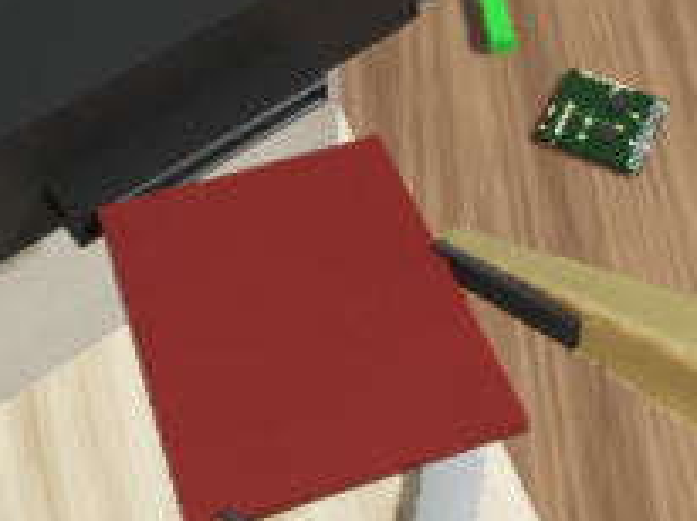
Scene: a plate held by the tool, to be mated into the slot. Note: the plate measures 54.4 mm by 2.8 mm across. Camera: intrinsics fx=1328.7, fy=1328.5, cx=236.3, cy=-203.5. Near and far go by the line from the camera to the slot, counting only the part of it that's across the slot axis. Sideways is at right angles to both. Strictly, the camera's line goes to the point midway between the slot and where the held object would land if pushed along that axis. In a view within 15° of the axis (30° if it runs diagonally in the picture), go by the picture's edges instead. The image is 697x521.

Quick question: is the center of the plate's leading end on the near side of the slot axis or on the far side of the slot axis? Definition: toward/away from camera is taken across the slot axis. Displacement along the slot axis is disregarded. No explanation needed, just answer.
Near side
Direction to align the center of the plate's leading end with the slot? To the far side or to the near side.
Far side
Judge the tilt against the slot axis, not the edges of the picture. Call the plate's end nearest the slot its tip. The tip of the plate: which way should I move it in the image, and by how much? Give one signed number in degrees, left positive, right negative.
17°
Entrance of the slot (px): (211, 160)
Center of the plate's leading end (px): (241, 174)
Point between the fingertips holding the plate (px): (339, 376)
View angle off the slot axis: 56°
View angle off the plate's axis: 51°
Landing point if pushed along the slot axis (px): (210, 142)
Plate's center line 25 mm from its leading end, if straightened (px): (326, 264)
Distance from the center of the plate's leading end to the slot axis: 4.9 mm
